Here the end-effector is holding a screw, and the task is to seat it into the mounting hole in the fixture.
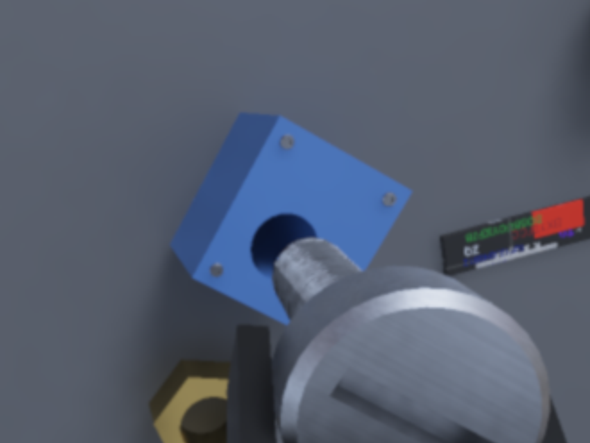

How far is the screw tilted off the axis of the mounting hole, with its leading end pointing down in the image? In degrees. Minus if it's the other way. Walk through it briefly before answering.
Leading end at [309, 274]
50 mm back along its center line: [352, 333]
If it were straight, that would be at [388, 333]
The difference has a component of 0.5 px down in the image
At about 4.93 px/mm, that's 0.5 / 4.93 = 0.1 mm
Its tail end leans asin(0.1 / 50) = 0° that way
Answer: 0
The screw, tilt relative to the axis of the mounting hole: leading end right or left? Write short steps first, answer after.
Leading end at [309, 274]
50 mm back along its center line: [352, 333]
If it were straight, that would be at [388, 333]
The difference has a component of 34.3 px left
At about 4.99 px/mm, that's 34.3 / 4.99 = 6.9 mm
Its tail end leans asin(6.9 / 50) = 8° that way, so its leading end points right
Answer: right
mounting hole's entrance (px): [284, 247]
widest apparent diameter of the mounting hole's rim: 70 px
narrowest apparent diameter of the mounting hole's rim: 65 px
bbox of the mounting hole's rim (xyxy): [250, 213, 317, 281]
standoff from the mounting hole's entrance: 36.5 mm
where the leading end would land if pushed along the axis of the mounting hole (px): [273, 247]
